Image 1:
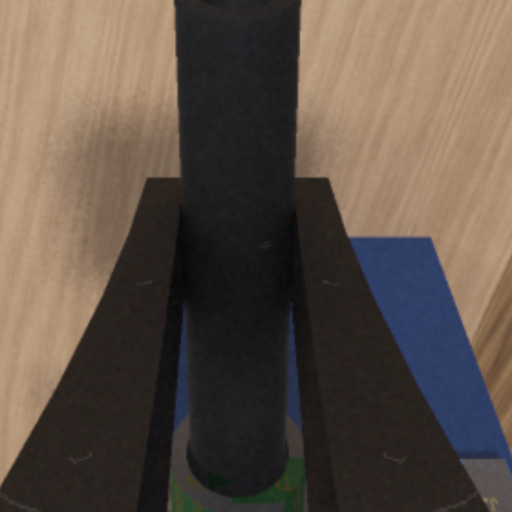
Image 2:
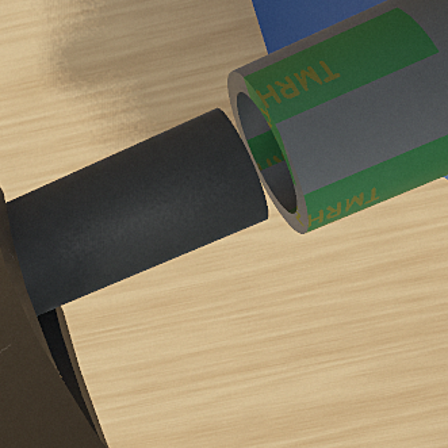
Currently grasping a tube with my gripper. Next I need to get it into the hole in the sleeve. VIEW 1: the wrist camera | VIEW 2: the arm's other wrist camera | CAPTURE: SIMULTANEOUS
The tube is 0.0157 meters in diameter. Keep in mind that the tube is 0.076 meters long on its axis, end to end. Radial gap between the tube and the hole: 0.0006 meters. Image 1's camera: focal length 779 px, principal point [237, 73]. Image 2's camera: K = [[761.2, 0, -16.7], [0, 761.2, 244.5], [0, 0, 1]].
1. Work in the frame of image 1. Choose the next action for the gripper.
It's lined up and straight, so guide it straight in.
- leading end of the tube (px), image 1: [237, 436]
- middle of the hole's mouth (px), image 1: [237, 450]
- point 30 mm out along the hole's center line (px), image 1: [237, 308]
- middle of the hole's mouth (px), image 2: [265, 153]
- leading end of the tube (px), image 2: [240, 164]
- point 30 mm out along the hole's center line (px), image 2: [50, 246]
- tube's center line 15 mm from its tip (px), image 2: [131, 211]
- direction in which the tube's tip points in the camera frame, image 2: [0.90, -0.40, -0.17]
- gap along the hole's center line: 3.3 mm
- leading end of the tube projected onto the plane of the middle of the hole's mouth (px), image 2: [265, 153]
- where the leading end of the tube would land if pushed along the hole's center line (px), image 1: [237, 450]
